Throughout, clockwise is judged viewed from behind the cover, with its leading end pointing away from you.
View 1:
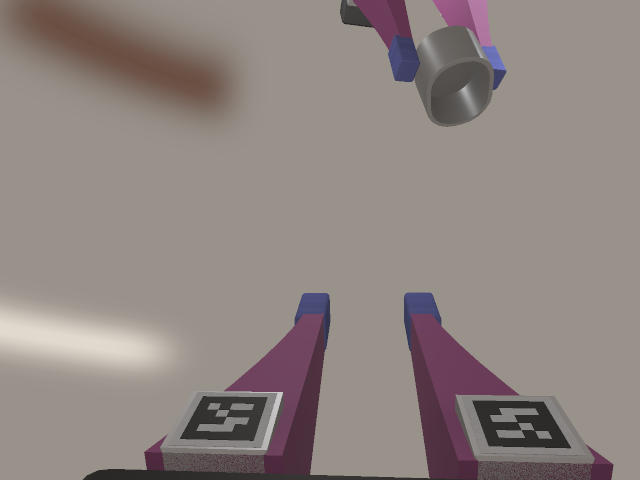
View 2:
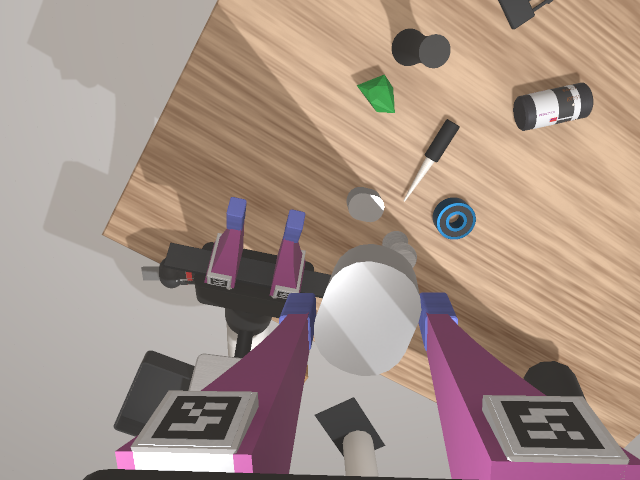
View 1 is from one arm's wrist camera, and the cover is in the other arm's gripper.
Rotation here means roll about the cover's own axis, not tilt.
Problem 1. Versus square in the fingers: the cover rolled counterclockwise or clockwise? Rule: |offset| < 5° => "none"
Clockwise
